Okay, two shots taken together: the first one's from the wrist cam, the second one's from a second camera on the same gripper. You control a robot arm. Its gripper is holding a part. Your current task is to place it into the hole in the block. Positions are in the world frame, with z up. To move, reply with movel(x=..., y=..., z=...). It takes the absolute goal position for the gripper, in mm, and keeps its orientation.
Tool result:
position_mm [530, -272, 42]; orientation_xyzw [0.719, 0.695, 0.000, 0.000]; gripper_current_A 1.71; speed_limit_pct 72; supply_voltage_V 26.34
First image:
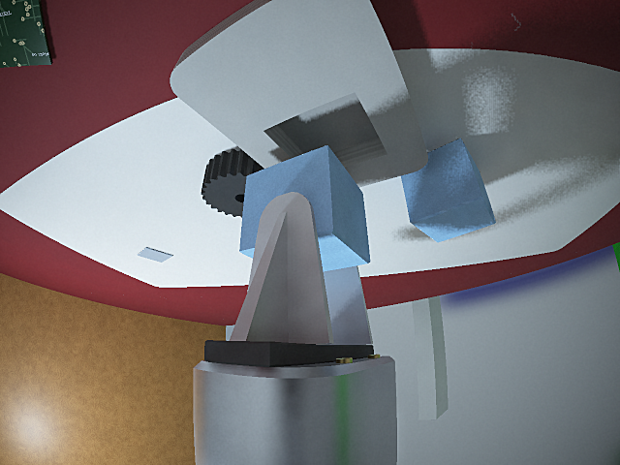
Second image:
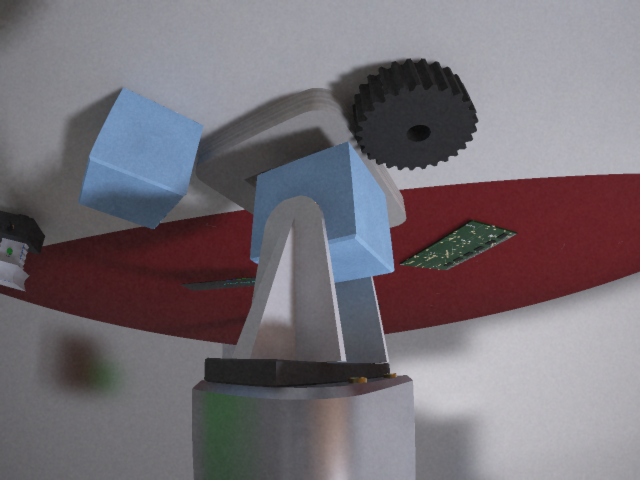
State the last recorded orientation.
[0.719, 0.695, 0.000, 0.000]
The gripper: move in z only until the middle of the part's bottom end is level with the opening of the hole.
movel(x=530, y=-272, z=32)
